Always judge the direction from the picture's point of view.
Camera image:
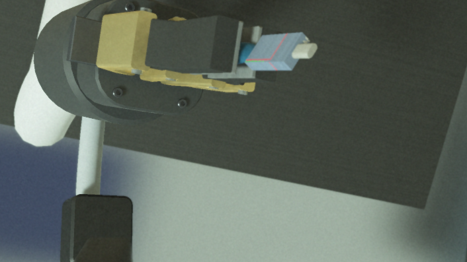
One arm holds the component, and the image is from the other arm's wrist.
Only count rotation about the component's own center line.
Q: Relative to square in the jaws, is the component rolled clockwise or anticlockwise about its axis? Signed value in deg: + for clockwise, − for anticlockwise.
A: 28
